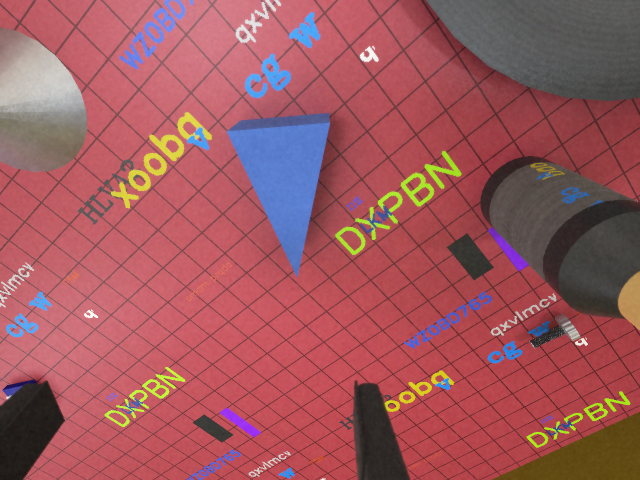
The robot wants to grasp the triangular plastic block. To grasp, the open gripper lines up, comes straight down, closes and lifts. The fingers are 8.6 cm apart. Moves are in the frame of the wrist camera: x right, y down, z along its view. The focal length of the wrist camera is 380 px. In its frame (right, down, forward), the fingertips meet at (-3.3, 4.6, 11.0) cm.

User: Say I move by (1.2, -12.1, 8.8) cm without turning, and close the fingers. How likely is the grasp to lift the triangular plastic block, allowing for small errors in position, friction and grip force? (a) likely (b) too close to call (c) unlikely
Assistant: c

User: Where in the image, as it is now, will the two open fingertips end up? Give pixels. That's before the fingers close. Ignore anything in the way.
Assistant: (197, 98) and (362, 96)

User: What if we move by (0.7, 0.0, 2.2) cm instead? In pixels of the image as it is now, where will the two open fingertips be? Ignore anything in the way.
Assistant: (120, 374) and (369, 374)

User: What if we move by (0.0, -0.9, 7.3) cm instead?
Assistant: (161, 318) and (340, 318)

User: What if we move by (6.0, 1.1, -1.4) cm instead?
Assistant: (256, 467) and (598, 468)

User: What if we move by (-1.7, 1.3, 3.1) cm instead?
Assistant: (67, 400) and (299, 400)
